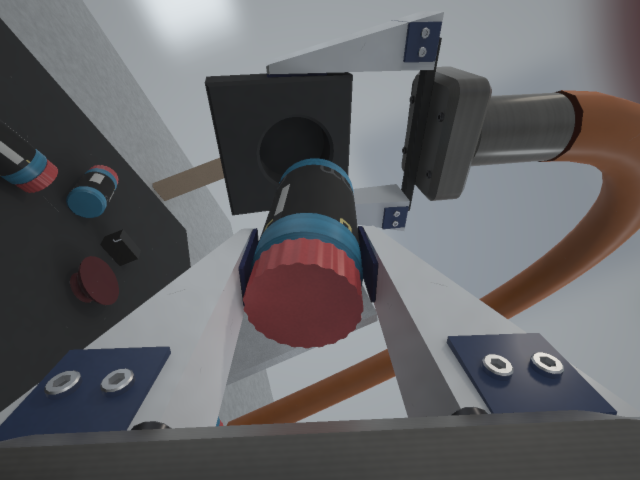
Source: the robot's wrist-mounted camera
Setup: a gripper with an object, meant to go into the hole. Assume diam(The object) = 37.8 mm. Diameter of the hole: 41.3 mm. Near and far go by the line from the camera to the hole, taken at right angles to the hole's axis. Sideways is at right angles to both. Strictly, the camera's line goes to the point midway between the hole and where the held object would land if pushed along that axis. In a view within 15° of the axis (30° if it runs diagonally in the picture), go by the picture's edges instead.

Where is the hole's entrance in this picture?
[296, 154]

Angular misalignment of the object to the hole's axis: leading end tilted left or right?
right

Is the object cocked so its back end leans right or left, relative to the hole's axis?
left

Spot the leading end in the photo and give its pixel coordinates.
[315, 193]

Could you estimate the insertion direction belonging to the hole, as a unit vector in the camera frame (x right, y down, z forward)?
[-0.23, -0.58, 0.78]

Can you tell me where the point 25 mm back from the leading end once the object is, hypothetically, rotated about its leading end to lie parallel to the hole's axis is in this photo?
[328, 219]

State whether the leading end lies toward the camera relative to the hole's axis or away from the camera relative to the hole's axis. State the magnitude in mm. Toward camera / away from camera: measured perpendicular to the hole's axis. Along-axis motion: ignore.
8.4 mm away

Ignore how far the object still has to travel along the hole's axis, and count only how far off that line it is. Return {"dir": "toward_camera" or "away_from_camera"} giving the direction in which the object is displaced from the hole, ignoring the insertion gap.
{"dir": "away_from_camera"}

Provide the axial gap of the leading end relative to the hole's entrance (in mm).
33.8

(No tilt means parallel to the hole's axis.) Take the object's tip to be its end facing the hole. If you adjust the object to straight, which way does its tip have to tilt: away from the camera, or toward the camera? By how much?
Toward the camera, 8.3 degrees

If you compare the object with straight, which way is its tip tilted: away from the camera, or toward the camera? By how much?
Away from the camera, 8.3 degrees

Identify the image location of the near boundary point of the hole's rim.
[280, 121]

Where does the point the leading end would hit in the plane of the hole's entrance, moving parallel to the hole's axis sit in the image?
[303, 166]
